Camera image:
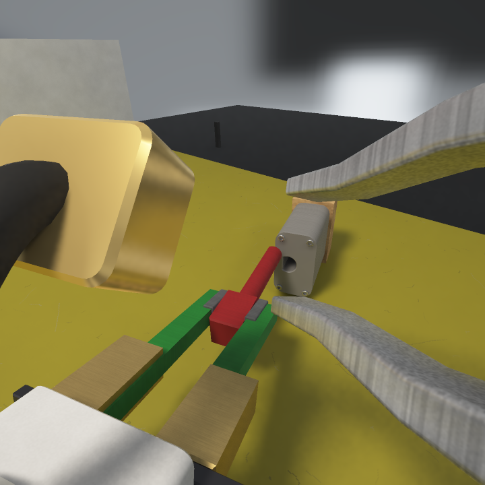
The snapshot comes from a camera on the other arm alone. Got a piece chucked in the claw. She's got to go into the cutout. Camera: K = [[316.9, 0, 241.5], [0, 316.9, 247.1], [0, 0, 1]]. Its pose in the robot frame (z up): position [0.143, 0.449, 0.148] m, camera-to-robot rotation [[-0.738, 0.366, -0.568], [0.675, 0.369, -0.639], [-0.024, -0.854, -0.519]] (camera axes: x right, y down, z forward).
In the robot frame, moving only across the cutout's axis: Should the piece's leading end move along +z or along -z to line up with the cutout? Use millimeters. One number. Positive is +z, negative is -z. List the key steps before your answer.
Move right ≈ 15.1 mm, along [-0.40, 0.84, -0.36]
Move farther from the camera ≈ 5.1 mm, along [0.16, -0.33, -0.93]
z: 15.1 × -0.36 + 5.1 × -0.93 = -10.2 mm
Answer: -10.2
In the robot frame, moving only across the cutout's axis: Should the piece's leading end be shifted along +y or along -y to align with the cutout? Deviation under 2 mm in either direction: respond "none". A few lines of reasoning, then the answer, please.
Move right ≈ 15.1 mm, along [-0.40, 0.84, -0.36]
Move farther from the camera ≈ 5.1 mm, along [0.16, -0.33, -0.93]
y: 15.1 × 0.84 + 5.1 × -0.33 = 11.0 mm
Answer: +y
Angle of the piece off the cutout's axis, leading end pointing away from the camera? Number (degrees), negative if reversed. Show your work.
Leading end at (273, 253)
50 mm back along its center line: (253, 287)
If it were straight, that would be at (253, 287)
The difference has a component of 0.0 px closer to the camera
At about 0.99 px/mm, that's 0.0 / 0.99 = 0.0 mm
Its rear end leans asin(0.0 / 50) = 0° that way
Answer: 0
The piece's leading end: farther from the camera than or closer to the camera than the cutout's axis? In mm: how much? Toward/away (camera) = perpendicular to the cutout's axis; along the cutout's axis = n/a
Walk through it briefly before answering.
Leading end at (273, 253), cutout at (287, 264)
Gap along the axis ≈ 3.0 mm
Pushed straight in, it lands at (274, 252)
Its miss has a component of 4.7 px closer to the camera
Scale that way ≈ 0.93 px/mm
Offset = 4.7 / 0.93 = 5.1 mm
Answer: Closer, 5.1 mm
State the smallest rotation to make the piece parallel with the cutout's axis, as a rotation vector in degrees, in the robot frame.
[0, 0, 0]
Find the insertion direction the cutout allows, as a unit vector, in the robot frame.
[-0.90, -0.43, 0.00]
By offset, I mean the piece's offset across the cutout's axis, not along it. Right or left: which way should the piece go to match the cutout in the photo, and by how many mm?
Right, 15.1 mm
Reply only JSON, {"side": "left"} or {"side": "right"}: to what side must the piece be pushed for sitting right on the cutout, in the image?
{"side": "right"}
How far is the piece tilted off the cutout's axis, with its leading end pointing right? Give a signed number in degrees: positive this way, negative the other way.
0
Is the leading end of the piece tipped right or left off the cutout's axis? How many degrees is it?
0 deg
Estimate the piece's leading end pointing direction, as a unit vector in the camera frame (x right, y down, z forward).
[0.38, -0.49, 0.79]
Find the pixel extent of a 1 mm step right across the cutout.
1.2
